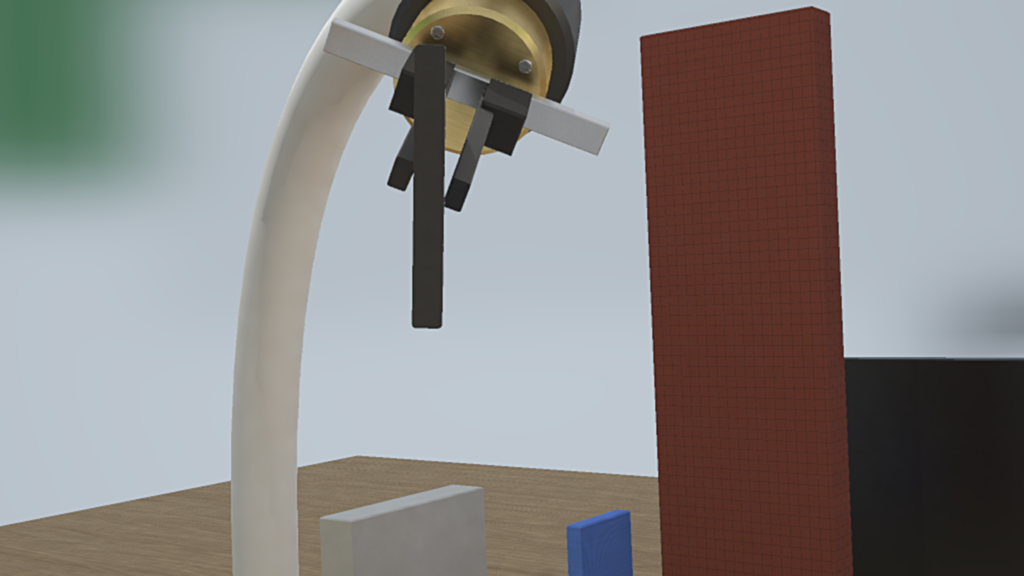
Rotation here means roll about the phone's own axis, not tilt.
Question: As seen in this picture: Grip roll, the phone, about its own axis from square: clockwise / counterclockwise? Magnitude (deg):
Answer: 20 degrees counterclockwise
